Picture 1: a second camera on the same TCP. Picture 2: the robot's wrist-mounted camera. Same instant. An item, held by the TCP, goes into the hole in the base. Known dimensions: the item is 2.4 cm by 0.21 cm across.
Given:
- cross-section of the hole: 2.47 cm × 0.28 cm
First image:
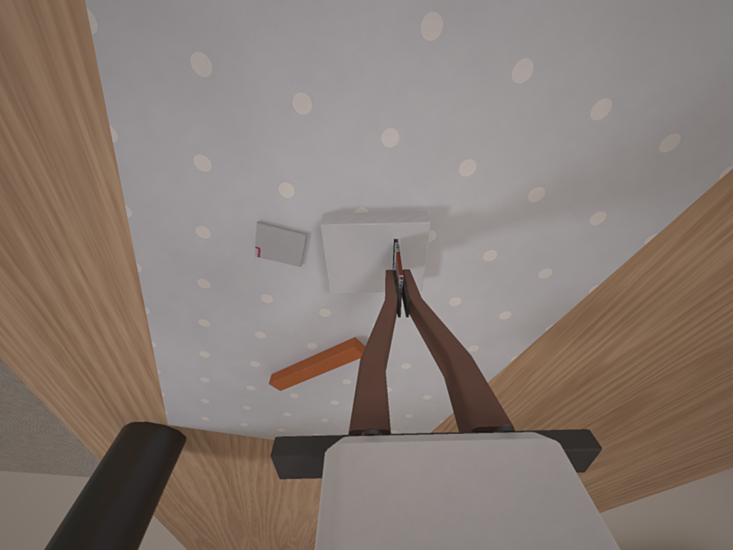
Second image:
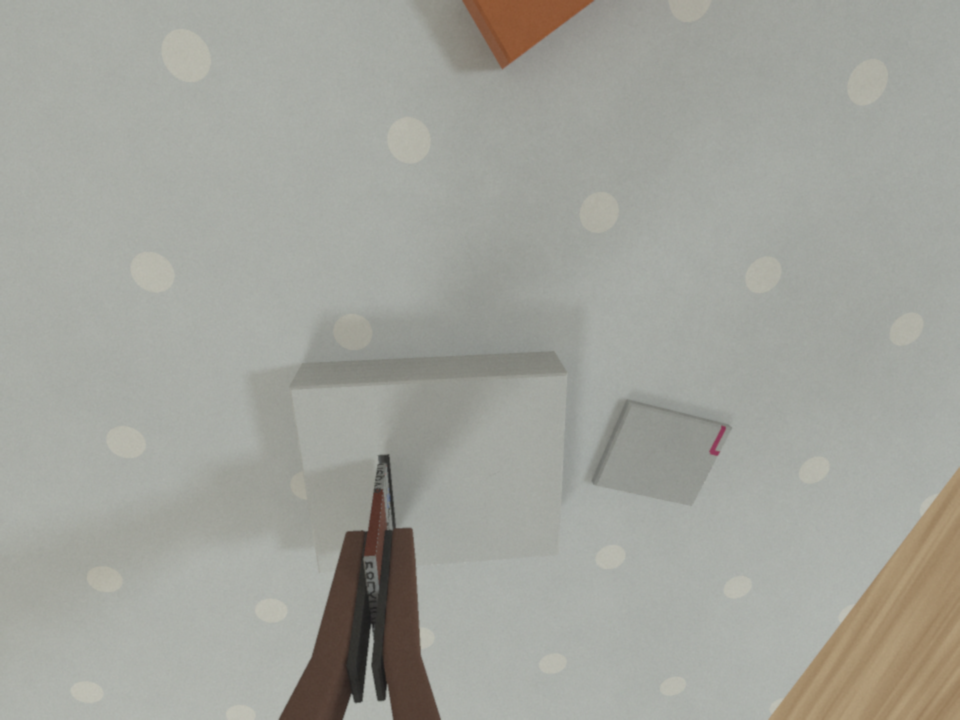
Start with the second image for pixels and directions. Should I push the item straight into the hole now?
Yes. It's lined up and straight, so slide it straight in.
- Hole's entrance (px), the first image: [395, 255]
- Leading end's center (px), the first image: [396, 258]
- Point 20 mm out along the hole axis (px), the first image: [397, 276]
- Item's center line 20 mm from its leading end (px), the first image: [398, 279]
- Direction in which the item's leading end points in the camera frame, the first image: [0.01, -0.63, 0.78]
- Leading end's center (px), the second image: [386, 505]
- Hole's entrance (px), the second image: [387, 497]
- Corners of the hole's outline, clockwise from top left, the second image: [377, 454], [389, 454], [396, 537], [385, 537]
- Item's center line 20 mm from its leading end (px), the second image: [379, 564]
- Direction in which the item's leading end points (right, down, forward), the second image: [-0.09, -0.37, 0.92]
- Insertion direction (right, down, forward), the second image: [-0.09, -0.37, 0.92]
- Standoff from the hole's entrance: 3.2 mm
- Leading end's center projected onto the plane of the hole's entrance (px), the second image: [386, 497]
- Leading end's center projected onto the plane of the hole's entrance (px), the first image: [395, 255]
